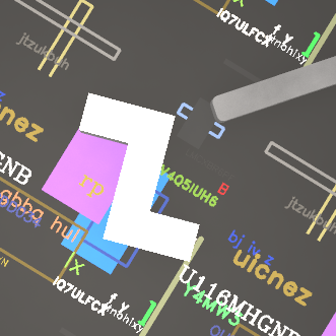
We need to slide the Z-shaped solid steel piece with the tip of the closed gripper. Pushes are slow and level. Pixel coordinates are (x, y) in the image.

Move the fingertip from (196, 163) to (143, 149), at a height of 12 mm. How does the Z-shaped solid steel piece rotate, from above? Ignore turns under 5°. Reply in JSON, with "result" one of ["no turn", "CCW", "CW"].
{"result": "CCW"}
